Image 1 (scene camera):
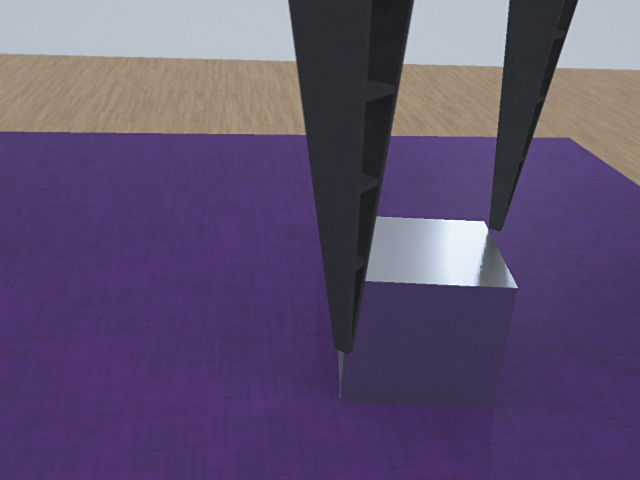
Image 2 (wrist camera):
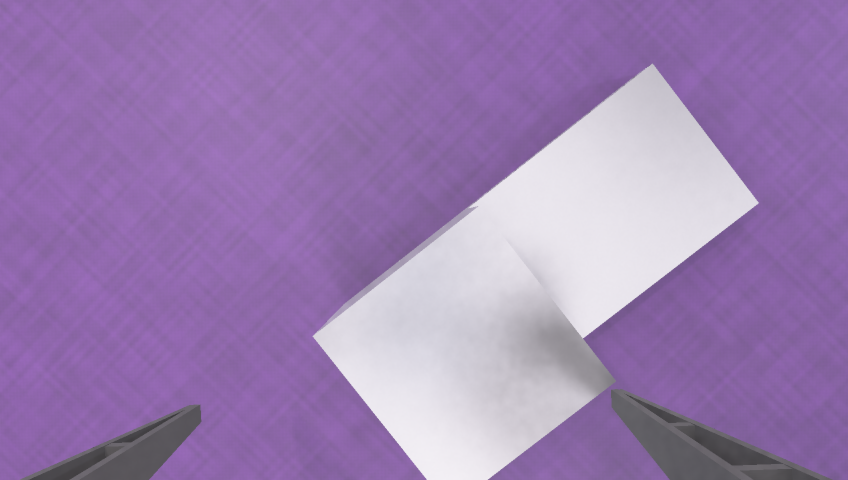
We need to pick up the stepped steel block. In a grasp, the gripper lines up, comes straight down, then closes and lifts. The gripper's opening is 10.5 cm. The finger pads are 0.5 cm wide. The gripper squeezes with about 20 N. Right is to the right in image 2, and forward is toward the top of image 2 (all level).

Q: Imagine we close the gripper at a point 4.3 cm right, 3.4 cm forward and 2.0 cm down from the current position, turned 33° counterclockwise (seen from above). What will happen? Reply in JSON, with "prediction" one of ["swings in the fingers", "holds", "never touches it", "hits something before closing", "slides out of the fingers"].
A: {"prediction": "hits something before closing"}
